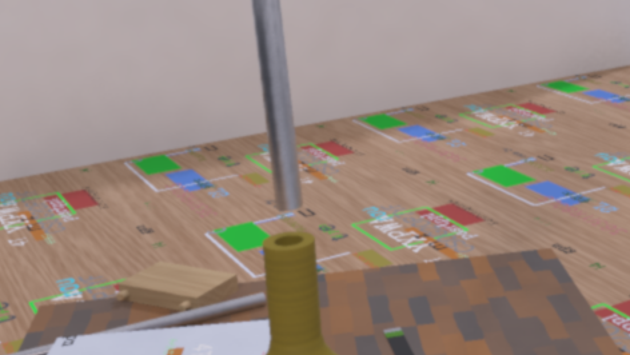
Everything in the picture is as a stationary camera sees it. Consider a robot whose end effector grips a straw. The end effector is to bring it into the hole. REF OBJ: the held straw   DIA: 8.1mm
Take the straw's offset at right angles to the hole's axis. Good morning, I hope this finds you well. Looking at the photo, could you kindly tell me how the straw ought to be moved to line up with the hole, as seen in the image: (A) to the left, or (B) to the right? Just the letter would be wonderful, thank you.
A
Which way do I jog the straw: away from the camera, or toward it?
away
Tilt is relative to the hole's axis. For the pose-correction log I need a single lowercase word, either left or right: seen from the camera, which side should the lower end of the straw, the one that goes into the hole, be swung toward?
left
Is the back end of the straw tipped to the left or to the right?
left
